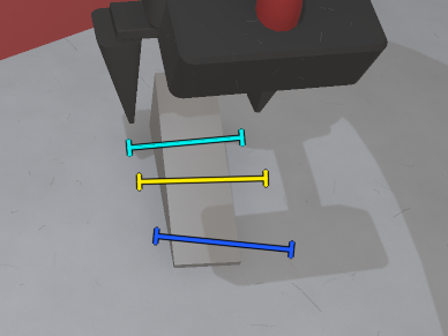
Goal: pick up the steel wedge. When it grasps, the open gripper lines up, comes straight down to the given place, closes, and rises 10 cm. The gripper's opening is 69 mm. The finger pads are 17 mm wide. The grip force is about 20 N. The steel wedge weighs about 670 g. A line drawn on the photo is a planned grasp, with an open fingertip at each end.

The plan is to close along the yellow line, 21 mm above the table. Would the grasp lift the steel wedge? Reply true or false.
false
